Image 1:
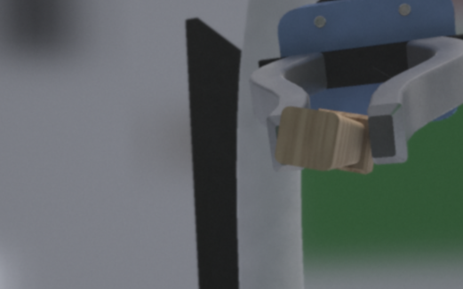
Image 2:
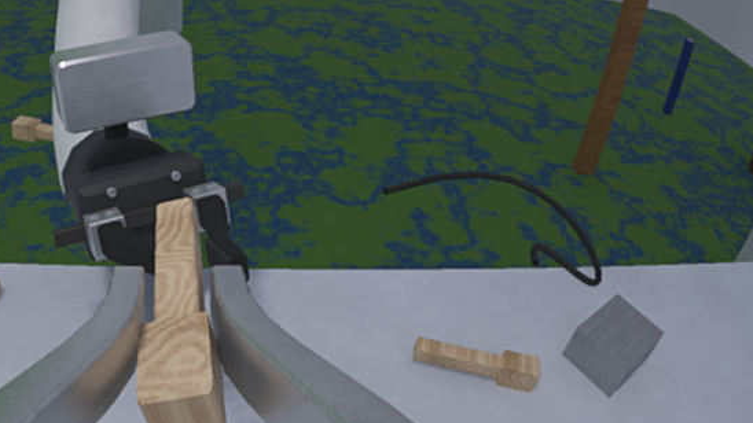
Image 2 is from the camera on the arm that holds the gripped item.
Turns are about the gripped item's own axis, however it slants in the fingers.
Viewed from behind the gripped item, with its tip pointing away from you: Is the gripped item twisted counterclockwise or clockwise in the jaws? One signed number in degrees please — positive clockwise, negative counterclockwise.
-14

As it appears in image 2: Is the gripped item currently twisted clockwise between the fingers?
No
